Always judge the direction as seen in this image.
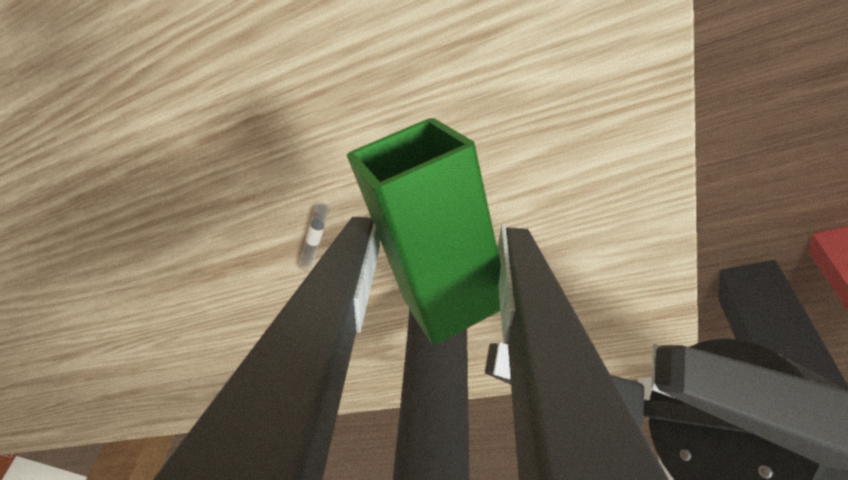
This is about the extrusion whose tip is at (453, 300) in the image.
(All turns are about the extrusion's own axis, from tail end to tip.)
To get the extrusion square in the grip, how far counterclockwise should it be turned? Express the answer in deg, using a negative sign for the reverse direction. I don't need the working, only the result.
-28
